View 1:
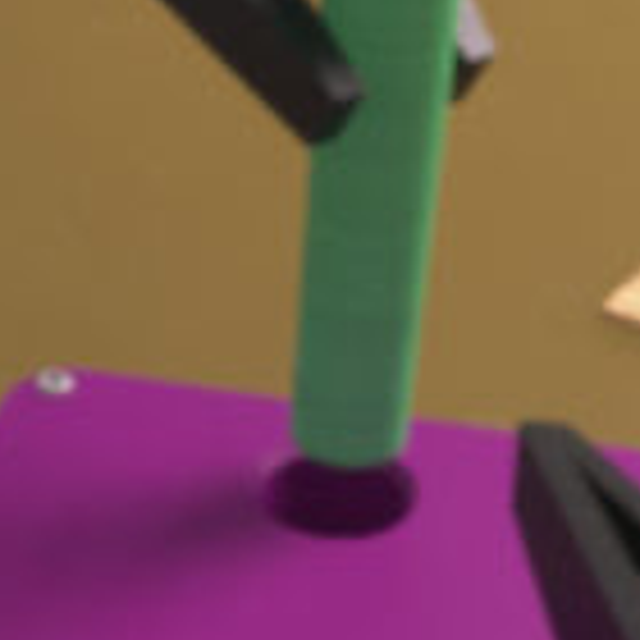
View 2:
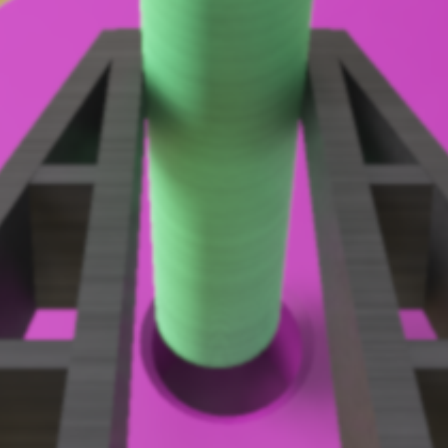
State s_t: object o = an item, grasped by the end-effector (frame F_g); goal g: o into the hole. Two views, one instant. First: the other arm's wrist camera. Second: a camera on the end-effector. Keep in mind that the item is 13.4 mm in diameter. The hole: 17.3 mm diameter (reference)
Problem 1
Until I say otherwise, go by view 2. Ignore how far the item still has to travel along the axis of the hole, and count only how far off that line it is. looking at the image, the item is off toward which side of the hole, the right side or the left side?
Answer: the left side
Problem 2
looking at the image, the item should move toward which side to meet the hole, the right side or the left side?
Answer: the right side
